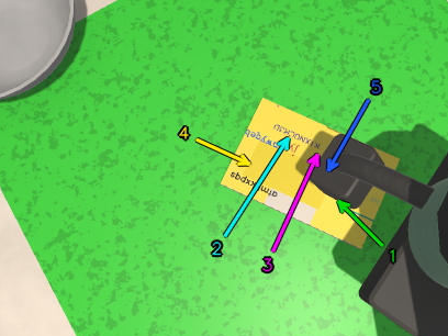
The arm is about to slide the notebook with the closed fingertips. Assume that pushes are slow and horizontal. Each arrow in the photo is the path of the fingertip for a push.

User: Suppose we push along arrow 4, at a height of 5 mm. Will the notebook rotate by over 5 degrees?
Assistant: No.
